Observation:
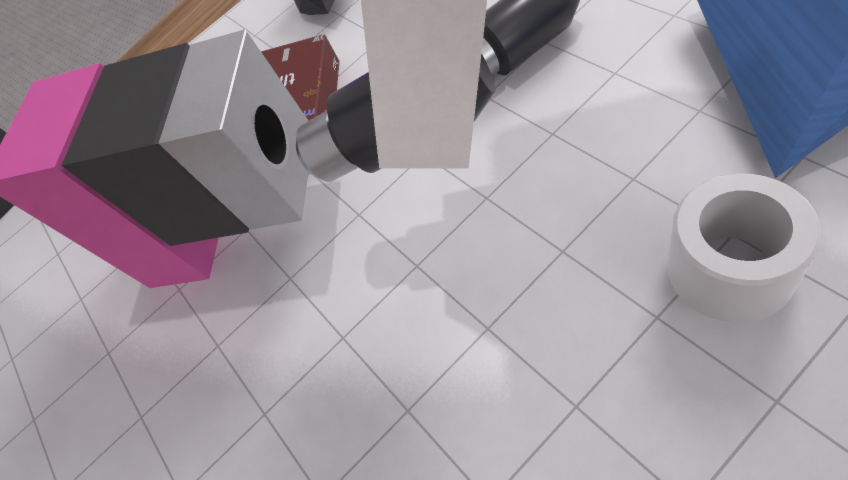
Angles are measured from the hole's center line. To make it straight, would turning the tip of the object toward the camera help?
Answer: Yes

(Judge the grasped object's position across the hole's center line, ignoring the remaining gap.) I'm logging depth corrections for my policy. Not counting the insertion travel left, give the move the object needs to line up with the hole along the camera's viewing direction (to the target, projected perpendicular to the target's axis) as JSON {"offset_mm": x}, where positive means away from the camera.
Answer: {"offset_mm": 7.2}

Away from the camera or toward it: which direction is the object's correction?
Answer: Away from the camera.

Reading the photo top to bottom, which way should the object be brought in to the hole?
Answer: Toward the top

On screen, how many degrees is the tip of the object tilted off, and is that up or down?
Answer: 15°, down

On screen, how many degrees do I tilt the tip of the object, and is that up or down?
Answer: 15°, up
